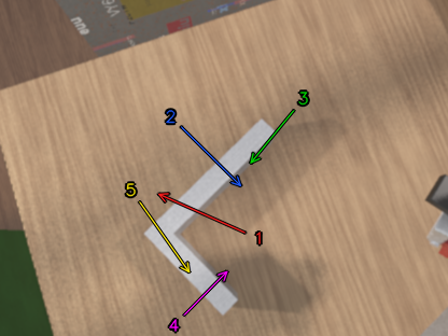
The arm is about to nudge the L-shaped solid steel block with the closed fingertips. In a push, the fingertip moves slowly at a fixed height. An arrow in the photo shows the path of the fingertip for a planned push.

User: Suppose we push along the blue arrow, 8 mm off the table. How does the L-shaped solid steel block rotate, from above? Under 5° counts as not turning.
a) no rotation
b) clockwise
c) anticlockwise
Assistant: b
